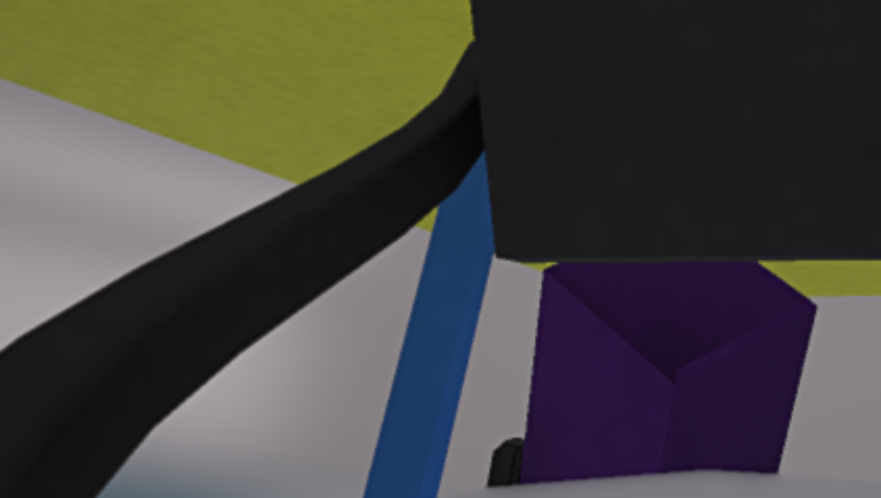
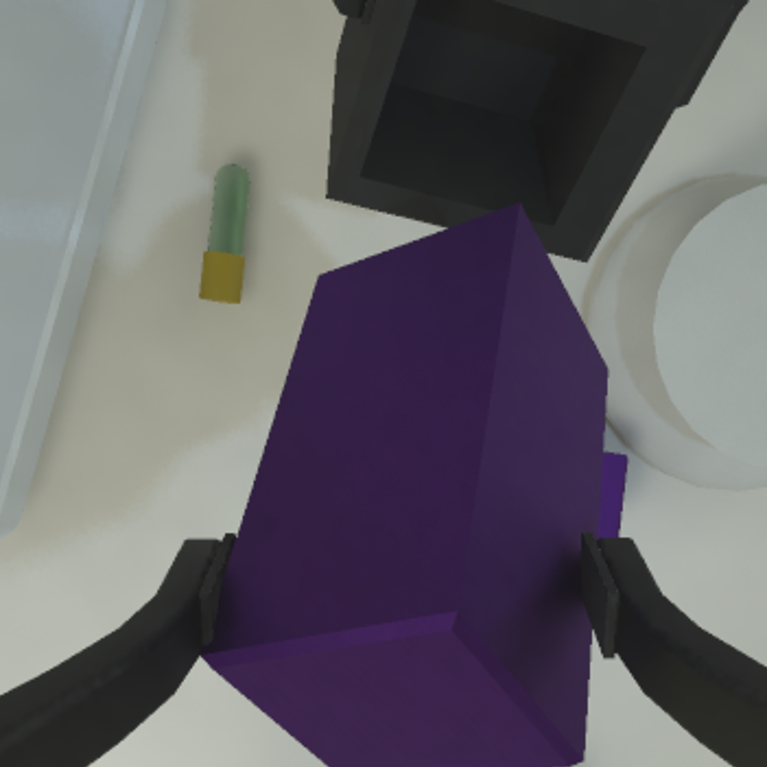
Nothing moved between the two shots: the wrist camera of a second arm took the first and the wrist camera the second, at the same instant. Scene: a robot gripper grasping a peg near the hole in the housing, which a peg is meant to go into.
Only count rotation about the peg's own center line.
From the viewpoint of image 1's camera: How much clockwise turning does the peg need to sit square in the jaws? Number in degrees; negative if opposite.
-29
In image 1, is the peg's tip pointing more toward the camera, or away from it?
toward
